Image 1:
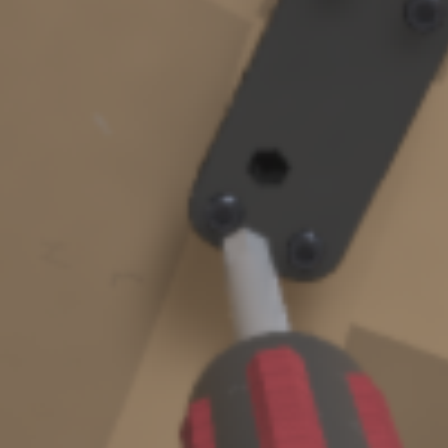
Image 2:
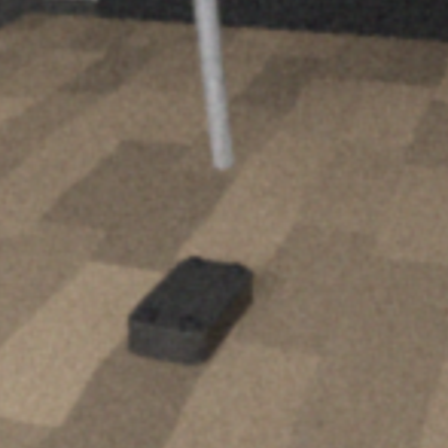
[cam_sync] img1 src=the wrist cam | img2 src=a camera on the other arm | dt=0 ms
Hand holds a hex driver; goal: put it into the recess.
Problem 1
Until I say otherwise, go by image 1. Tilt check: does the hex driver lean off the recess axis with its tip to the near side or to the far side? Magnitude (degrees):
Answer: 3° to the far side
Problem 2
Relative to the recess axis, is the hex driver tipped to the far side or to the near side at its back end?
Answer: near side
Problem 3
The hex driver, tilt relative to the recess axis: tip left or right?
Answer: left
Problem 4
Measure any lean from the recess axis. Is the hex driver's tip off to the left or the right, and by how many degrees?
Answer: The left, 8°
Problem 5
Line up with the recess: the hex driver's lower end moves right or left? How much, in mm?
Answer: 0.8 mm right
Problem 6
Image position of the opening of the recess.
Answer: (268, 168)
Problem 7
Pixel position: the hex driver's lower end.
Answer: (244, 250)
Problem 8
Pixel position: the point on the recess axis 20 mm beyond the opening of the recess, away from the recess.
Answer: (258, 214)
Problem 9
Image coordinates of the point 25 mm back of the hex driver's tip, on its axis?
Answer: (259, 320)
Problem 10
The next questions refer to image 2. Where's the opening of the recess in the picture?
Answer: (216, 280)
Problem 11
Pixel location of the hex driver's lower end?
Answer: (223, 166)
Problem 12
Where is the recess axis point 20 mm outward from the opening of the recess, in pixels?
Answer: (218, 216)
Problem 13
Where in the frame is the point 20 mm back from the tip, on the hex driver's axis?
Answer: (216, 97)
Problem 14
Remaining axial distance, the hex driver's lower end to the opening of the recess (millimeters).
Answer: 35.0 mm
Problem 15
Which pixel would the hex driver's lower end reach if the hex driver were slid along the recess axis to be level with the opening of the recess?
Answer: (219, 281)
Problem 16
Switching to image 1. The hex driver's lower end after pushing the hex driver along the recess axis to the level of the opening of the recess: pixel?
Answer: (263, 165)
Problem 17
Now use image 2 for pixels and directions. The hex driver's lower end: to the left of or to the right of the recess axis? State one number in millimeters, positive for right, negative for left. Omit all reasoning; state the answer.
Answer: 0.8
